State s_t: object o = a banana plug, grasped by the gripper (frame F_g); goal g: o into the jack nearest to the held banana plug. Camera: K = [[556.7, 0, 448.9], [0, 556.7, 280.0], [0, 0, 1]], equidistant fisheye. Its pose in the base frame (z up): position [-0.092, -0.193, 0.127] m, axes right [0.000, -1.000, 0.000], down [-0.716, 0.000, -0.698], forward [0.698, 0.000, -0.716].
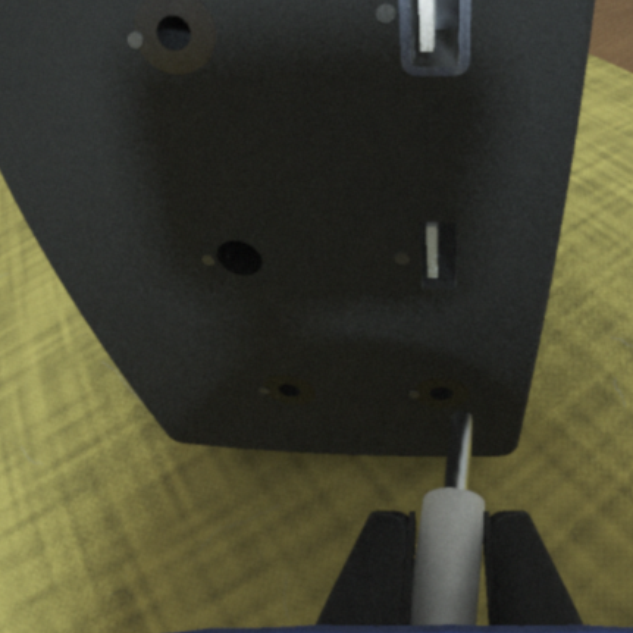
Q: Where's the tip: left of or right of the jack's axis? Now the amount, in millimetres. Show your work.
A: Tip at [462, 415], jack at [441, 393]
Gap along the axis ≈ 4.3 mm
Pushed straight in, it lands at [462, 395]
Its miss has a component of 20.9 px right
Scale that way ≈ 5.42 px/mm
Offset = 20.9 / 5.42 = 3.9 mm
=> right, 3.9 mm

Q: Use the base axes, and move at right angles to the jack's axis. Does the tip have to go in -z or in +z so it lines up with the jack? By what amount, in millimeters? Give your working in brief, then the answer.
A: Move right ≈ -3.9 mm, along [0.00, -1.00, 0.01]
Move away from the camera ≈ -0.8 mm, along [0.00, -0.01, -1.00]
z: -3.9 × 0.01 + -0.8 × -1.0 = 0.8 mm
=> +z, 0.8 mm

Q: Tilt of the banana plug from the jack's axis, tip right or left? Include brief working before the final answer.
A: Tip at [462, 415]
30 mm back along its center line: [447, 570]
If it were straight, that would be at [464, 577]
The difference has a component of 17.8 px left
At about 6.59 px/mm, that's 17.8 / 6.59 = 2.7 mm
Its rear end leans asin(2.7 / 30) = 5° that way, so its tip points right
=> right

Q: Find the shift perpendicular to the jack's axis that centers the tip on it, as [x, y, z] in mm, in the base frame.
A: [0.0, 3.9, 0.8]

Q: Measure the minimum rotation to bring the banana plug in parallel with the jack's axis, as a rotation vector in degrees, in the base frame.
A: [0, -7, 5]

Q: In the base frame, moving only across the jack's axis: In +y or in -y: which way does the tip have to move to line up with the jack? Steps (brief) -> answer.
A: Move right ≈ -3.9 mm, along [0.00, -1.00, 0.01]
Move away from the camera ≈ -0.8 mm, along [0.00, -0.01, -1.00]
y: -3.9 × -1.0 + -0.8 × -0.01 = 3.9 mm
=> +y

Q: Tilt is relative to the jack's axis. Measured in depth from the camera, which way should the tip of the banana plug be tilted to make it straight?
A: Toward the camera

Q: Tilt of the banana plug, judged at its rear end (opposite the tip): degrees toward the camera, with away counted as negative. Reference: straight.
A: 7°

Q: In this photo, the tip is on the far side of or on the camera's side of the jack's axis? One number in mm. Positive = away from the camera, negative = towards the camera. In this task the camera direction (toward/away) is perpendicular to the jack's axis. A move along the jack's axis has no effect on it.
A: 0.8

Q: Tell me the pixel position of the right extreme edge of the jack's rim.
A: [453, 393]

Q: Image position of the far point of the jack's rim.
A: [441, 399]

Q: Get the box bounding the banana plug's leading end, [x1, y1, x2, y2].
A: [454, 411, 470, 420]

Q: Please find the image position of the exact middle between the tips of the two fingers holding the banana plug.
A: [449, 522]

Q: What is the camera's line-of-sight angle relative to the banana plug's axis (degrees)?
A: 53 deg

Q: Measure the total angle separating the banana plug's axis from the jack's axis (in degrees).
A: 8 deg
